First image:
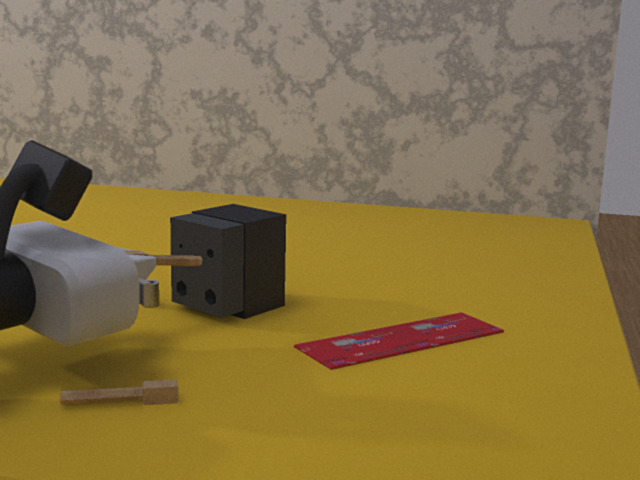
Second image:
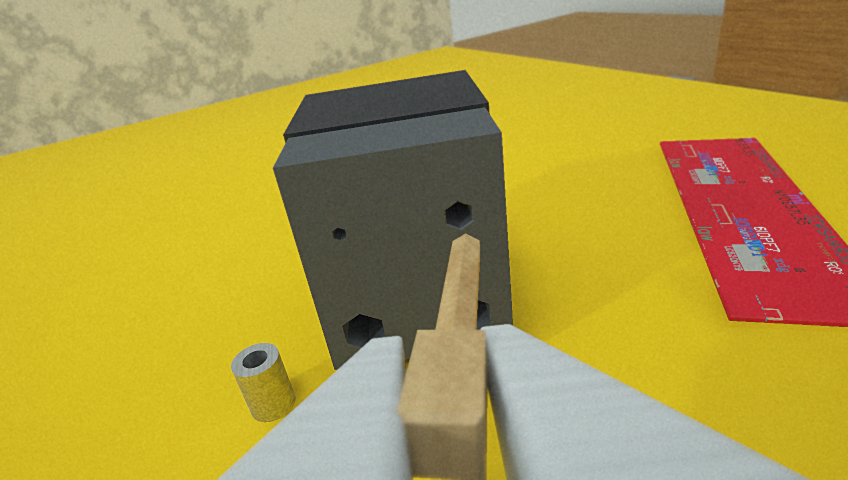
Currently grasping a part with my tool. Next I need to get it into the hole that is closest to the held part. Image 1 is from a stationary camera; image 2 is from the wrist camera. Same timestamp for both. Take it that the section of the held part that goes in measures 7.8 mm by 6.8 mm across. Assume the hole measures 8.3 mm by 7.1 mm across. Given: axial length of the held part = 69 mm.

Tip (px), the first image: (200, 260)
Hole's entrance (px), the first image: (210, 253)
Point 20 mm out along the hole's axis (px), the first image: (190, 258)
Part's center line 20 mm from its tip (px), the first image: (177, 260)
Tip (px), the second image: (466, 247)
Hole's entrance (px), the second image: (459, 215)
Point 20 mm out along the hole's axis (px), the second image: (470, 254)
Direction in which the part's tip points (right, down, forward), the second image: [0.13, -0.36, 0.92]
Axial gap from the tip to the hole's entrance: 10.5 mm
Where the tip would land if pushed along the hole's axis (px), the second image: (460, 227)
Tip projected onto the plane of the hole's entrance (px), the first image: (210, 258)
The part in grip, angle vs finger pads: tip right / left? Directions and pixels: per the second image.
Right
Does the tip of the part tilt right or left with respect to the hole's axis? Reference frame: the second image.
Right
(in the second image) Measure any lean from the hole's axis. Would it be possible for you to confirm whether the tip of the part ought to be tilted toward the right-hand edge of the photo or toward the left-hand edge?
It ought to be tilted toward the left-hand edge.
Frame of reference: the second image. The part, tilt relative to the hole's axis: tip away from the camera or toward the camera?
Away
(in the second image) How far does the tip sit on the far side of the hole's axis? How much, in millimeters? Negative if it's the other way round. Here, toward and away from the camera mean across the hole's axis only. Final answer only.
3.8
